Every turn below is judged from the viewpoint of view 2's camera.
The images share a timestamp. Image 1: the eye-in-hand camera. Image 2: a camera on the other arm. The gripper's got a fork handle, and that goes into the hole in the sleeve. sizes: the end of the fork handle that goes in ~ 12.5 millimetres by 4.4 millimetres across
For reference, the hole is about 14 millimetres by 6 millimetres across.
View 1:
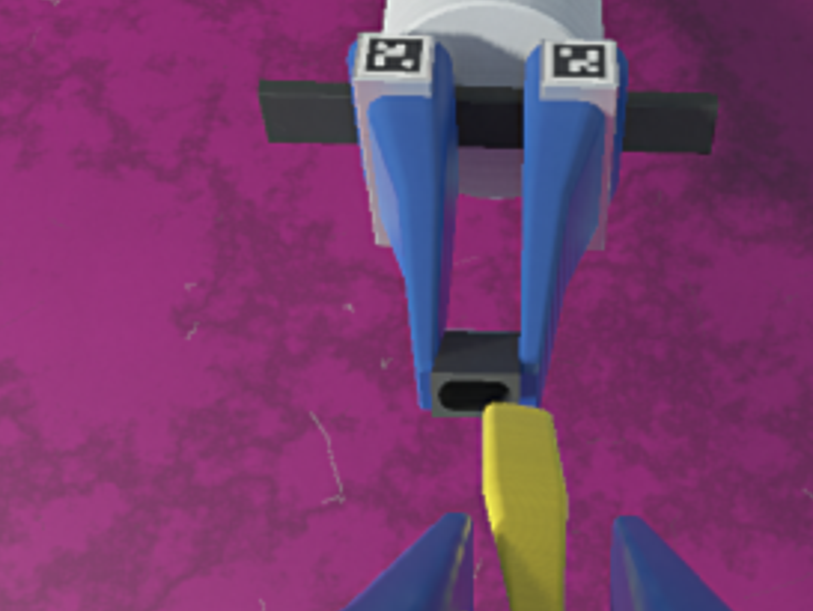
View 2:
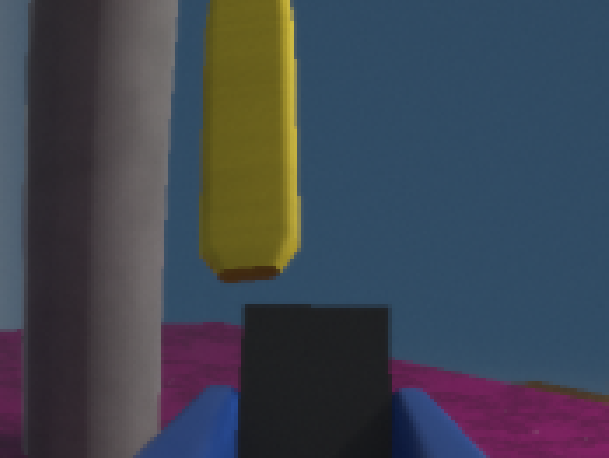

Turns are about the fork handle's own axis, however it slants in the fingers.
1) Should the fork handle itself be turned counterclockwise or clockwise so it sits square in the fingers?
clockwise
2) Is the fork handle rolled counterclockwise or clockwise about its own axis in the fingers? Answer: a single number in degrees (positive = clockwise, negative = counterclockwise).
-8
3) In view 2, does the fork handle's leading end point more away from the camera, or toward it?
toward
